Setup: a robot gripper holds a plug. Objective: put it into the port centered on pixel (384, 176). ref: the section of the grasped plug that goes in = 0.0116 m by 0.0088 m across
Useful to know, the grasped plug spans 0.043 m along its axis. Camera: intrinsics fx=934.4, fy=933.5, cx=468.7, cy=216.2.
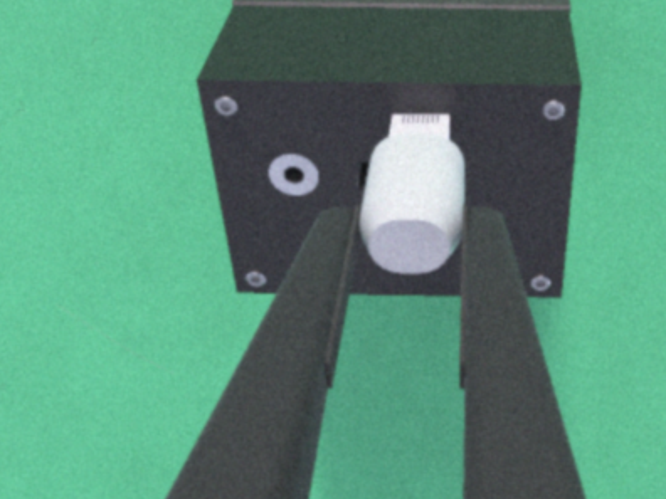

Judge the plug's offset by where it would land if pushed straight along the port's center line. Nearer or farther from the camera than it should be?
nearer
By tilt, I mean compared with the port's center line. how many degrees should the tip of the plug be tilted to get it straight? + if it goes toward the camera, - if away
+4°
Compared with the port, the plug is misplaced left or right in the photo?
Right
